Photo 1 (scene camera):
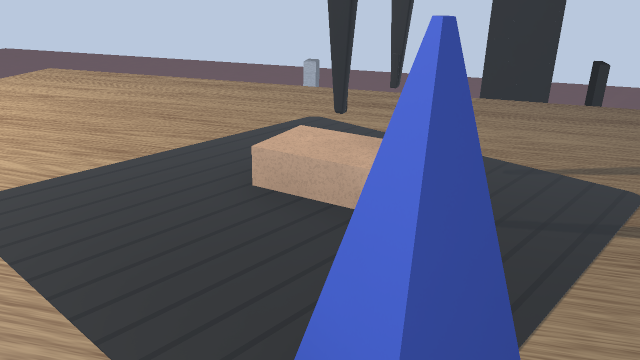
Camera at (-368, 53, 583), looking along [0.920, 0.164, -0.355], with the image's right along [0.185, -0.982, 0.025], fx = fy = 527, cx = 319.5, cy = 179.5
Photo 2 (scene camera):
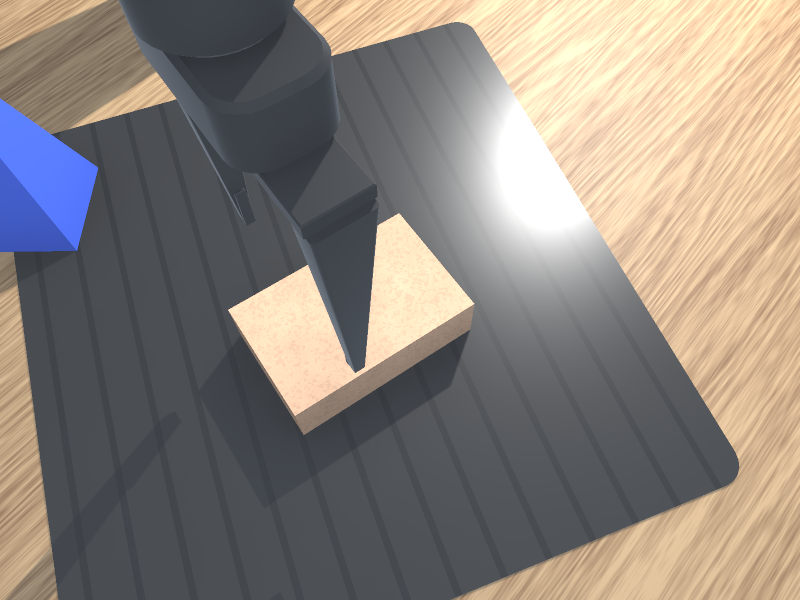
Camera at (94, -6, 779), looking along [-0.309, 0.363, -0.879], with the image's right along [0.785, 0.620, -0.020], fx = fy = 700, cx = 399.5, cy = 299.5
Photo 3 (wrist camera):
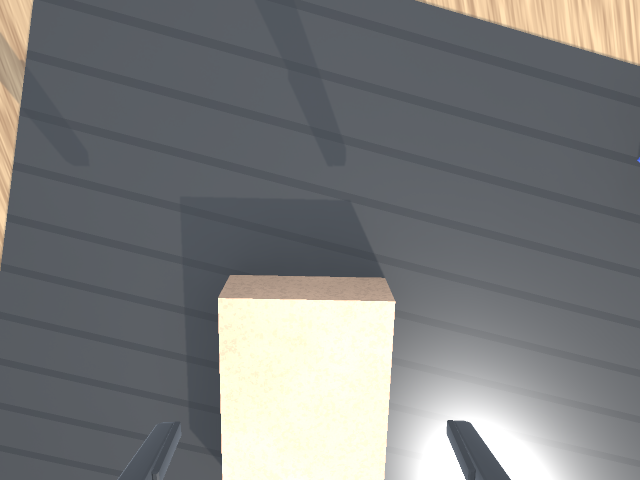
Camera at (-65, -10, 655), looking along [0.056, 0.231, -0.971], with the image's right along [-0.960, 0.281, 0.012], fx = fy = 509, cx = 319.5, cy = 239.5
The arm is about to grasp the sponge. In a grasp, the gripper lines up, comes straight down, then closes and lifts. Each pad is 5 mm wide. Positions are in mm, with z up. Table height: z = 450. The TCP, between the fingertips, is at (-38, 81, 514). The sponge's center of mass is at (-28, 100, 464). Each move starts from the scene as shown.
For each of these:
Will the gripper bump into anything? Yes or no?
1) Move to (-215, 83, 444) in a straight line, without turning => Yes
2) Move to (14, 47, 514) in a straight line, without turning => No
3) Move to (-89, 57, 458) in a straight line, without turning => Yes
